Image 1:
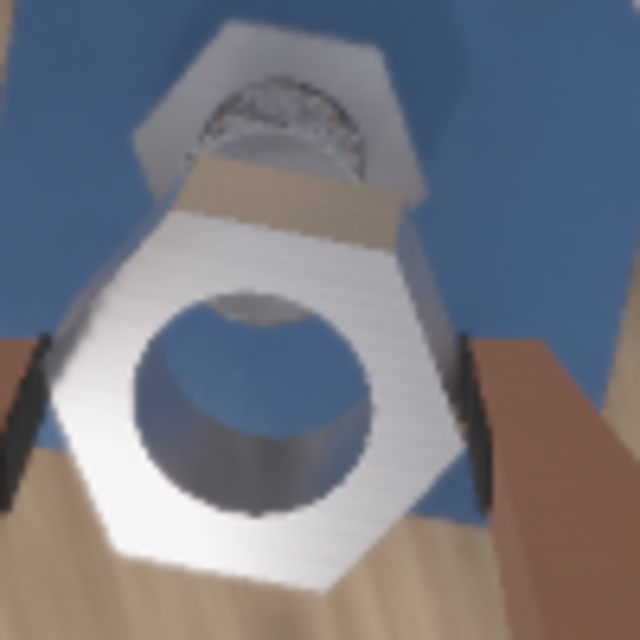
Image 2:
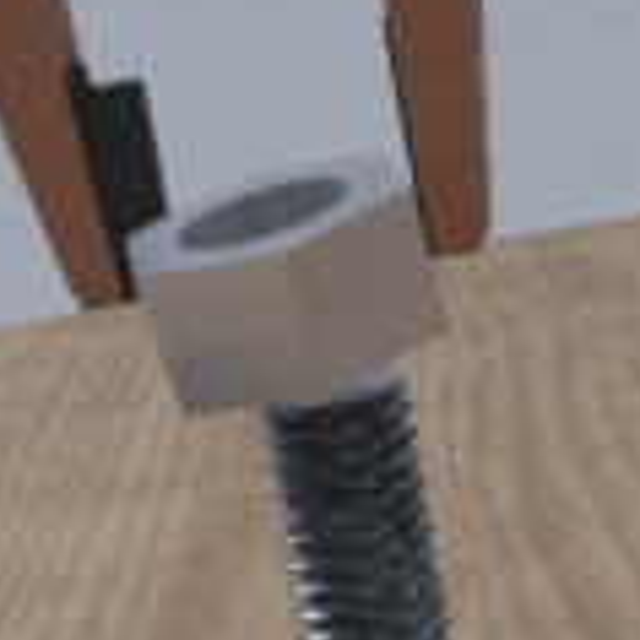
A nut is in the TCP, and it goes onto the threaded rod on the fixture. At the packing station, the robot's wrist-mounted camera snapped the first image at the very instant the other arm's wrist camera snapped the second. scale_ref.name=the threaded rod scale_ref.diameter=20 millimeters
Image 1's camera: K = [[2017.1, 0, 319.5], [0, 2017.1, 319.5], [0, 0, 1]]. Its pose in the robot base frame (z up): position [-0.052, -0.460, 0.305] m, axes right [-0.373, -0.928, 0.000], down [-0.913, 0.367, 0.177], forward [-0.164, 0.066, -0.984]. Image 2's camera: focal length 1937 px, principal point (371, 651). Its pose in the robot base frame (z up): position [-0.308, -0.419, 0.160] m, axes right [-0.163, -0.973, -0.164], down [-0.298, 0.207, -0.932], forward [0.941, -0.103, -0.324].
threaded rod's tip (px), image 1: (268, 227)
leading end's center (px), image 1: (272, 334)
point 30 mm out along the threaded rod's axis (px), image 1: (259, 276)
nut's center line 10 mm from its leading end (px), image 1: (260, 375)
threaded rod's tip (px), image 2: (329, 379)
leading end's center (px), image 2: (307, 349)
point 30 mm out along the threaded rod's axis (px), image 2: (286, 131)
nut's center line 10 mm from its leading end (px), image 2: (281, 270)
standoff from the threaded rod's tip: 5.7 mm
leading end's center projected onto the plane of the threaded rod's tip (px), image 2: (315, 396)
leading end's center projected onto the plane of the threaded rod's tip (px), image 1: (273, 323)
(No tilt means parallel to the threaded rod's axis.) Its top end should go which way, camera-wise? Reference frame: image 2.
Away from the camera.
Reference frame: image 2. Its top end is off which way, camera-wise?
Toward the camera.
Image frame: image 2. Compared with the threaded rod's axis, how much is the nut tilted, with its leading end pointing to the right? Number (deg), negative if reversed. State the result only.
7
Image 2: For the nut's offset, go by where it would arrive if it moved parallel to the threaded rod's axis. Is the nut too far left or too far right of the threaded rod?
left
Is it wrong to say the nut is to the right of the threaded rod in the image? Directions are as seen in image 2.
Yes
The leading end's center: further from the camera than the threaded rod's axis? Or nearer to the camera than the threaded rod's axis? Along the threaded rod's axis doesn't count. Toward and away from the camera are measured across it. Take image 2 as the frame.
nearer
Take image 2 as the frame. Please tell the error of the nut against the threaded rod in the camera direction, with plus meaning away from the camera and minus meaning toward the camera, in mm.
-9.1 mm
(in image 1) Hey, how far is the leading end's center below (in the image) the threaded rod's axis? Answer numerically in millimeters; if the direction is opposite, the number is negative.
9.3
